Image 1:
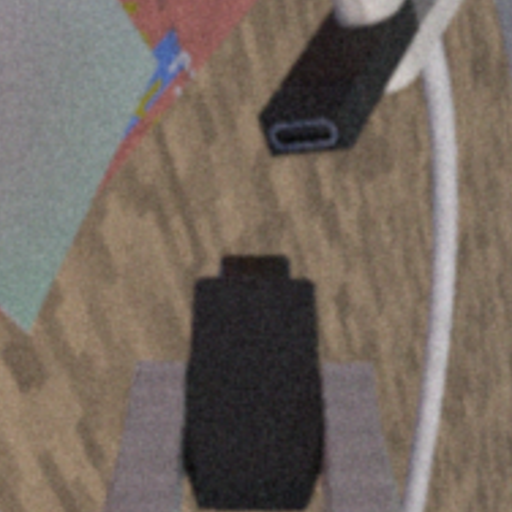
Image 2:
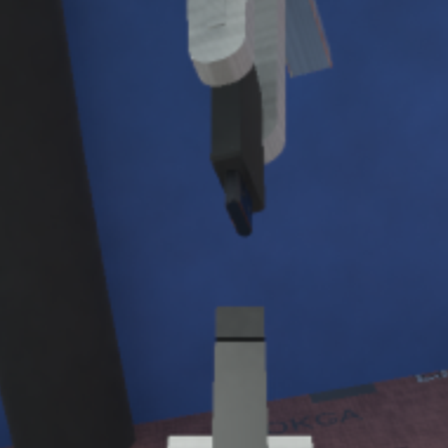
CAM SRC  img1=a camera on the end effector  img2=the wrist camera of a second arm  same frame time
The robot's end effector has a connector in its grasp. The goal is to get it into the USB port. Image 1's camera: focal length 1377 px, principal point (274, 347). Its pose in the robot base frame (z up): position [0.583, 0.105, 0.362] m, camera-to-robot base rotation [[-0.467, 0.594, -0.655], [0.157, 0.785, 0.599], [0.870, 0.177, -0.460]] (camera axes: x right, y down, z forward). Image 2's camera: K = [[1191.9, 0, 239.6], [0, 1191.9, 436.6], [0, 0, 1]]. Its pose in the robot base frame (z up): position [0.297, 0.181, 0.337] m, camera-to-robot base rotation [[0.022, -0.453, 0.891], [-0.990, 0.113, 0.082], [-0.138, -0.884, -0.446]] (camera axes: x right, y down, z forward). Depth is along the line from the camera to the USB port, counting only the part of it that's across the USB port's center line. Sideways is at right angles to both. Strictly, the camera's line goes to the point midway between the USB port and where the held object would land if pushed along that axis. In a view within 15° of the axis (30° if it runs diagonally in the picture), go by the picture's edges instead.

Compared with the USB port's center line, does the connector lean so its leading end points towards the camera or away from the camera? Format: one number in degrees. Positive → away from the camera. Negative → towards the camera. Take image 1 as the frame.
14
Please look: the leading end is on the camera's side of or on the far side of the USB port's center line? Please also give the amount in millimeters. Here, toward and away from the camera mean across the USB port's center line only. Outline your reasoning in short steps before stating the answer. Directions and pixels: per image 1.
Image 1: leading end at (254, 262), USB port at (303, 134)
Image 2: leading end at (238, 219), USB port at (240, 344)
Let g be the gap along the axis, d the offset away from image 1's camera, and s the offset to the right in image 1
s ≈ 3.1 mm
In image 1 it looks 15.3 mm out along the axis: 0.59 g + 0.81 d - 0.01 s = 15.3
In image 2 it looks 19.1 mm out along the axis: 0.52 g - 0.58 d + 0.62 s = 19.1
Solving: g = 29.9 mm, d = -2.8 mm
So: 2.8 mm to the camera's side
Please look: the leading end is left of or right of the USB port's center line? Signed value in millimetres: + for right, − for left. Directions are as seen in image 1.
3.1
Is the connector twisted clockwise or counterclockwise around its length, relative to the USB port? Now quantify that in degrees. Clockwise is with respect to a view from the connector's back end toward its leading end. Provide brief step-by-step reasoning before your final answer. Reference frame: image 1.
Across its leading end, its midline runs from (219, 262) to (290, 263)
Matched to the USB port, that would run from (221, 271) to (289, 253)
So it's rolled about 18° clockwise
So: 18° clockwise
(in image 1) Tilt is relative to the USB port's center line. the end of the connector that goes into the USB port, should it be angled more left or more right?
right
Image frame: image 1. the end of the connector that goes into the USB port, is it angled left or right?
left
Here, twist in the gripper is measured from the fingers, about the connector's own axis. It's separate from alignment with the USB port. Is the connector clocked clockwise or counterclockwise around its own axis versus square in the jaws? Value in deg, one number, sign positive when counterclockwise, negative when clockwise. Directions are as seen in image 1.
0
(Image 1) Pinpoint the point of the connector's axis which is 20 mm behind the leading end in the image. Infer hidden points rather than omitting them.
(254, 363)
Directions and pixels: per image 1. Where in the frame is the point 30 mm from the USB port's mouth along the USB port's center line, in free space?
(222, 263)
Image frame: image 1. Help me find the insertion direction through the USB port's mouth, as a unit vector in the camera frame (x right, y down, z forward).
[0.33, -0.61, 0.72]
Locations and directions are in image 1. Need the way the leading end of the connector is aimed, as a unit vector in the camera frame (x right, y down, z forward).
[-0.01, -0.57, 0.82]
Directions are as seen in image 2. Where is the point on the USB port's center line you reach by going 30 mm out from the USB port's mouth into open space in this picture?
(240, 243)
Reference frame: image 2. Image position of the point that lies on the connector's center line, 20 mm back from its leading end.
(237, 130)
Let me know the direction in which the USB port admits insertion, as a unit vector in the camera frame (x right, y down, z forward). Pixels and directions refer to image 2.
[0.00, 0.58, -0.81]
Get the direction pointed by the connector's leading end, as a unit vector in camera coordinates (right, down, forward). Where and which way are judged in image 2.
[0.01, 0.83, -0.56]
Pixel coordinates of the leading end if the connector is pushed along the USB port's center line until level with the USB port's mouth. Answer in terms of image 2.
(238, 318)
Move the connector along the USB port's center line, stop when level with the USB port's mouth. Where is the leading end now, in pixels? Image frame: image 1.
(332, 132)
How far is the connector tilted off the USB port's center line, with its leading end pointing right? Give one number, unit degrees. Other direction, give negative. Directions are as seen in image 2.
1
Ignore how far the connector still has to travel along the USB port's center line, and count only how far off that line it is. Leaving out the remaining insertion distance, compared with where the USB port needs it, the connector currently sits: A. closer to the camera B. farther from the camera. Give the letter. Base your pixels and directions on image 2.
A
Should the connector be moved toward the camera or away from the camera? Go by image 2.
away from the camera
